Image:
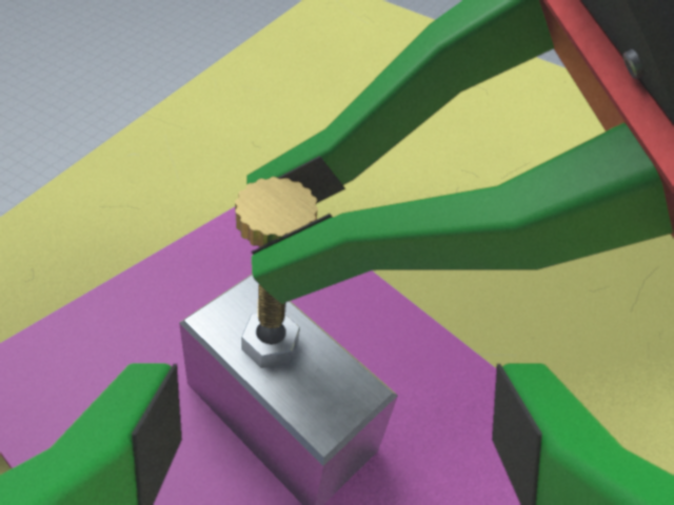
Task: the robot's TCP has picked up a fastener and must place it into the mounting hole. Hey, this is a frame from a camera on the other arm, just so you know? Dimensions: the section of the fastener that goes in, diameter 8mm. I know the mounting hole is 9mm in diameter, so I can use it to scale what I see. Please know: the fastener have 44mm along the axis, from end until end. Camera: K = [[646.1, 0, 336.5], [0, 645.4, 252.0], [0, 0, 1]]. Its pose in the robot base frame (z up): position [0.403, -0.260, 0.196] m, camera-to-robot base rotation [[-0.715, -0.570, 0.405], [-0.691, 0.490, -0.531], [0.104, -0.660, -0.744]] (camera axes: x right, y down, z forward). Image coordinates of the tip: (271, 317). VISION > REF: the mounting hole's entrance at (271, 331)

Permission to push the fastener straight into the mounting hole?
Yes. It's lined up and straight, so push it straight in.
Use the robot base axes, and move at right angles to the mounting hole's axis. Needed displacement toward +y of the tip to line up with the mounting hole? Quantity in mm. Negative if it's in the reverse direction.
0.1
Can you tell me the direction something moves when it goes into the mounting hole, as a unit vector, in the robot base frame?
[0.00, 0.00, -1.00]
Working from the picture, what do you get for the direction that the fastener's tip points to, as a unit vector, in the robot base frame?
[0.00, 0.00, -1.00]
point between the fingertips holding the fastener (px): (264, 236)
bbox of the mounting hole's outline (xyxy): [255, 319, 286, 344]
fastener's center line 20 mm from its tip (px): (273, 272)
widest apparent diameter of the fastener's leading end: 27 px
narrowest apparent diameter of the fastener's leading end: 22 px
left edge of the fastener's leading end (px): (257, 317)
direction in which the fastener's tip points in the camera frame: [-0.10, 0.66, 0.74]
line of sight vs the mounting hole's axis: 34°
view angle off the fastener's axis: 36°
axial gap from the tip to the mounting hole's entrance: 6.6 mm
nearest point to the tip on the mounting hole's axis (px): (271, 318)
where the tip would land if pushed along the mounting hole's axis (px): (270, 331)
